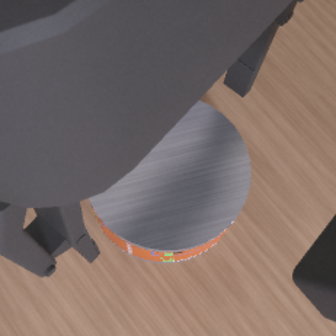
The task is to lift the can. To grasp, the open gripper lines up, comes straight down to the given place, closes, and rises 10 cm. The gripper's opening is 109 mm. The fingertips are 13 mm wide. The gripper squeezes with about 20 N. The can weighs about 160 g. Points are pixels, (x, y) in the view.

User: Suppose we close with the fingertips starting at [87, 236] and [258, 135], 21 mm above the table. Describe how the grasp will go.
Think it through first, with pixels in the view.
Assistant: Way in: clear.
The fingers overlap it by 14 mm from their tips.
Width at the pads: 84 mm
Once gripped, the pads press on it head-on.
Weight: about 160 g
Center of mass: [165, 180], 5 mm horizontally from the middle of where it's gripped
The pads can hold that.
Answer: It's held firmly, and lifts cleanly.
